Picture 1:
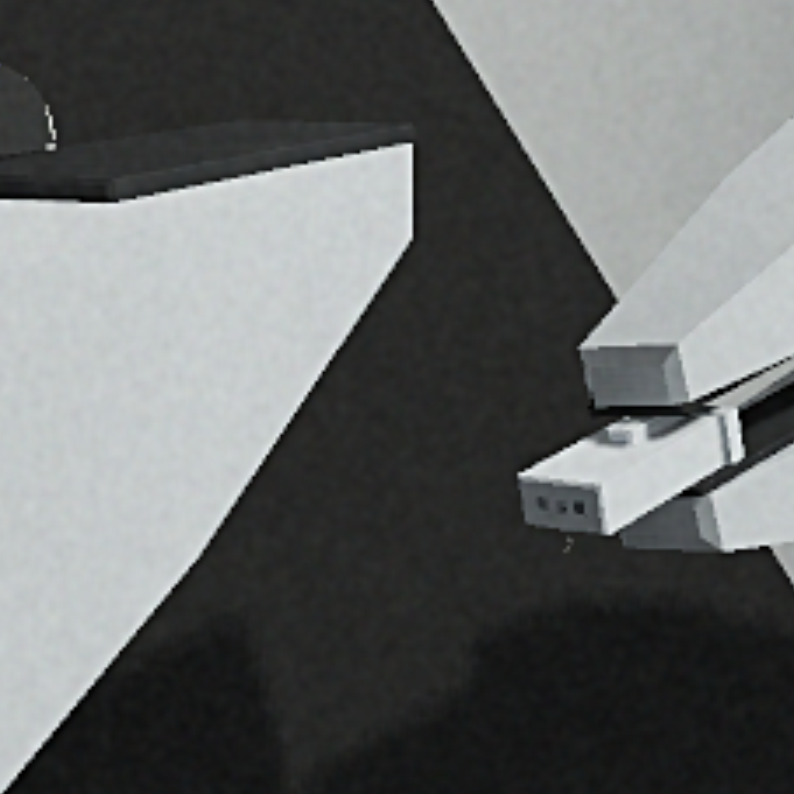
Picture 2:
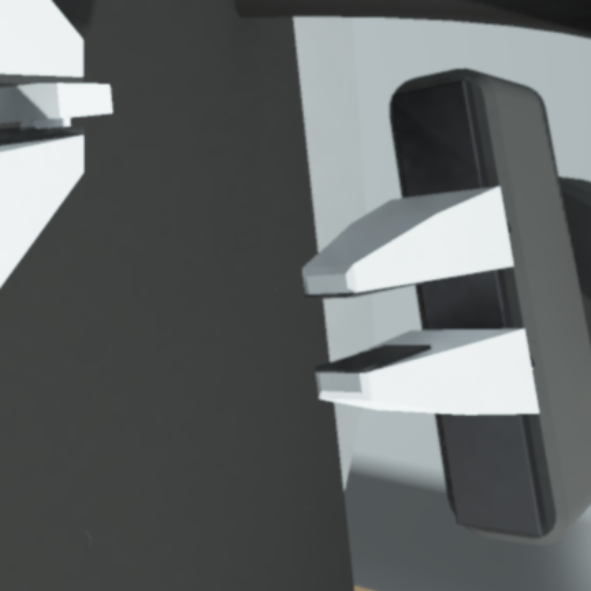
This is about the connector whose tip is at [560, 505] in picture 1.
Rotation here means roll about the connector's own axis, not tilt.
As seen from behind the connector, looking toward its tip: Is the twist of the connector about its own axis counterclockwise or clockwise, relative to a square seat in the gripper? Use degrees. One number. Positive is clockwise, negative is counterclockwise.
-6

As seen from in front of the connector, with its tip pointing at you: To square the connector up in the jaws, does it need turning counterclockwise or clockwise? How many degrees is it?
6 degrees counterclockwise

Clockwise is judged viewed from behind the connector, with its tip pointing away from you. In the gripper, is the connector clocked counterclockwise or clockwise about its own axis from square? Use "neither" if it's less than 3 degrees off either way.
Counterclockwise

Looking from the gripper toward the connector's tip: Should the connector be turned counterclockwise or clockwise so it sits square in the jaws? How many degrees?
6 degrees clockwise
